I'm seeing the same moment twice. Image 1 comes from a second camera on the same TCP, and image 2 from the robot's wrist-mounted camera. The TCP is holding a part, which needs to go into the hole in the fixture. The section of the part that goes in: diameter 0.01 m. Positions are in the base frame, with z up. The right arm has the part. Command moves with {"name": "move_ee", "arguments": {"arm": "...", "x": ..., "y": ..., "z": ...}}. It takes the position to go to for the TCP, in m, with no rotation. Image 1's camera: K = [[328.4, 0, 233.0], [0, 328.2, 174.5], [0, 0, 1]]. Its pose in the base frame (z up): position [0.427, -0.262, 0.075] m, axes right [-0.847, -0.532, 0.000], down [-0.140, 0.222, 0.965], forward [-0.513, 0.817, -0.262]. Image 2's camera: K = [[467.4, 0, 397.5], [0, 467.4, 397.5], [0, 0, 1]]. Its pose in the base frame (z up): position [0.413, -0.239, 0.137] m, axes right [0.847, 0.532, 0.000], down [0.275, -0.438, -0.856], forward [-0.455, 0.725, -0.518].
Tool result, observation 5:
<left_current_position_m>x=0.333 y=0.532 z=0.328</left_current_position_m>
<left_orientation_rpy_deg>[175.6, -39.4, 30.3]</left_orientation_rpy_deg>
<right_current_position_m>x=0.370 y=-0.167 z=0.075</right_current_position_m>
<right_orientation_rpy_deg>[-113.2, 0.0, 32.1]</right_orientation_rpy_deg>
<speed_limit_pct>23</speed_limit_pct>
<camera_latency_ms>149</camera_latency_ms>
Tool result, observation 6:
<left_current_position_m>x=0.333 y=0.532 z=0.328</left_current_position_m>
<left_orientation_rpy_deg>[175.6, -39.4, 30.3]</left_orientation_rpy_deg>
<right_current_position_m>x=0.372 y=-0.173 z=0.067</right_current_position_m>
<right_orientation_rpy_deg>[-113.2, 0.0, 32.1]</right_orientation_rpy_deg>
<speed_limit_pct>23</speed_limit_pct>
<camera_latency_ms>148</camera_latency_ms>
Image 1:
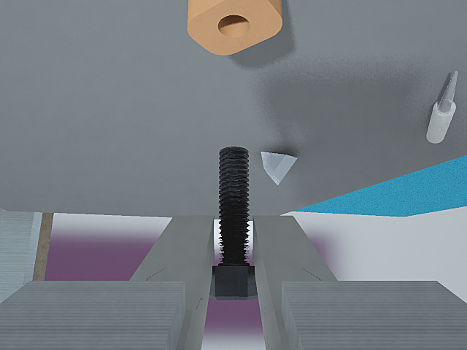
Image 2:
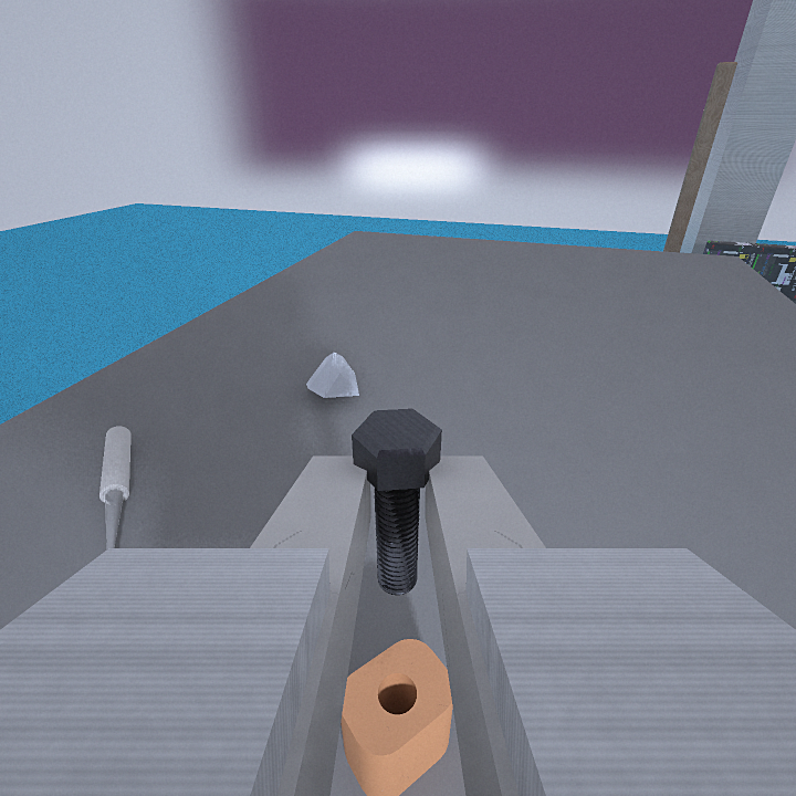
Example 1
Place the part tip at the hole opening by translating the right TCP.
{"name": "move_ee", "arguments": {"arm": "right", "x": 0.374, "y": -0.177, "z": 0.022}}

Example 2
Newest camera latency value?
148 ms
